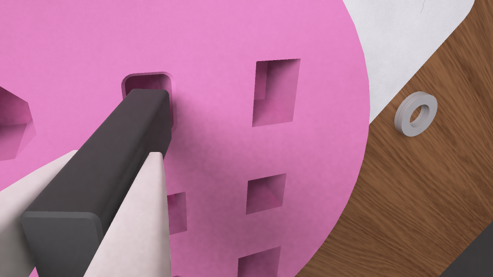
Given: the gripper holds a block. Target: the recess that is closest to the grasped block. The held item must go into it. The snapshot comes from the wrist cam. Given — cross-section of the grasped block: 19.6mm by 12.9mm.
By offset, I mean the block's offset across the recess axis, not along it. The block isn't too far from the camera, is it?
Yes, it is.

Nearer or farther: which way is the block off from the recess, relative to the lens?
Farther

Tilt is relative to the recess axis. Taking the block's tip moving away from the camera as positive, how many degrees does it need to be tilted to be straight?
-8°

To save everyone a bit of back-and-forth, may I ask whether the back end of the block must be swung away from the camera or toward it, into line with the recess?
Away

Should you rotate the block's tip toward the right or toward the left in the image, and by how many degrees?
Toward the left, 20°

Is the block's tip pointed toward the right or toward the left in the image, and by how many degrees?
Toward the right, 20°

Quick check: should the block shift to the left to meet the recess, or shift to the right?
It should shift to the right.
